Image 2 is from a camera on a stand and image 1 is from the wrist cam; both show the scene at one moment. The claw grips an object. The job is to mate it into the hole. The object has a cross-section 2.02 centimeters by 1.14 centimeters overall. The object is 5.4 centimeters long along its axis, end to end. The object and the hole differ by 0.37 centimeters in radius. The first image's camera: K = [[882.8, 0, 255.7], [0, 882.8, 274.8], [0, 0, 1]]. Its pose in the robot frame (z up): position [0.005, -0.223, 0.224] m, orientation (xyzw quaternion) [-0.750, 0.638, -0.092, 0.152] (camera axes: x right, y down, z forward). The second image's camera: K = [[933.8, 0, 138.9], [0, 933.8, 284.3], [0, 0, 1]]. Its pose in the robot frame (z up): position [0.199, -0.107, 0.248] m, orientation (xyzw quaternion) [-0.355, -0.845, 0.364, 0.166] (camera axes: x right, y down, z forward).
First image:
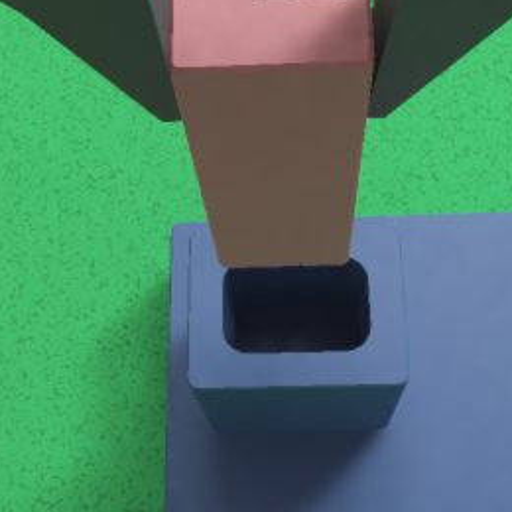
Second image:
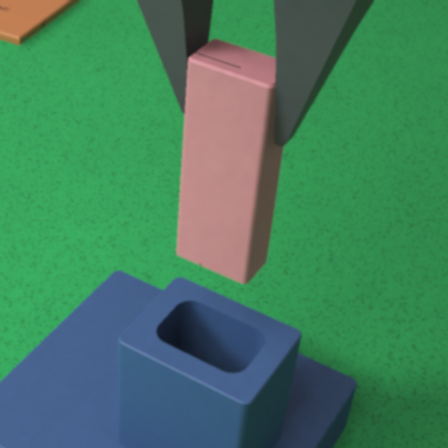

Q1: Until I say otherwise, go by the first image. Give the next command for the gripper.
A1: It's lined up and straight, so slide it straight in.
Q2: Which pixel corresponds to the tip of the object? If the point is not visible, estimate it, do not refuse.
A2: (283, 233)
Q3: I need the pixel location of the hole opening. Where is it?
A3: (295, 304)
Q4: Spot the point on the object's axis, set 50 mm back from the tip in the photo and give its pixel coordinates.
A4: (271, 45)
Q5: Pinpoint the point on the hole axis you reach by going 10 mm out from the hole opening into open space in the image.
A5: (294, 286)
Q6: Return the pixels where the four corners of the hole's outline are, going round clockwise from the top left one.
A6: (222, 259), (367, 255), (372, 350), (222, 354)
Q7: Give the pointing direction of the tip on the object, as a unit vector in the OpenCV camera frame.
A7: [0.05, 0.34, 0.94]
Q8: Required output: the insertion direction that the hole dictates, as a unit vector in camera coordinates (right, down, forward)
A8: [0.06, 0.34, 0.94]
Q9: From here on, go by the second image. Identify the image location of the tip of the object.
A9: (221, 258)
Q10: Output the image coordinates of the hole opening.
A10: (210, 335)
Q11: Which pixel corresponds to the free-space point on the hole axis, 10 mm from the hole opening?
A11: (213, 309)
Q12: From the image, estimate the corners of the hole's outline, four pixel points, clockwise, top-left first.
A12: (185, 295), (272, 335), (238, 378), (149, 335)
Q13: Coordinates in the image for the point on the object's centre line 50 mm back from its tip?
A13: (239, 79)
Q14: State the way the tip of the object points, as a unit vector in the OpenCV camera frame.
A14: [-0.02, 0.73, 0.68]
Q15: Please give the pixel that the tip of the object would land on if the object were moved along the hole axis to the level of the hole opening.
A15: (212, 341)
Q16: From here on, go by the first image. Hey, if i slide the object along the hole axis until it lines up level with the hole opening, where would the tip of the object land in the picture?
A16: (287, 295)
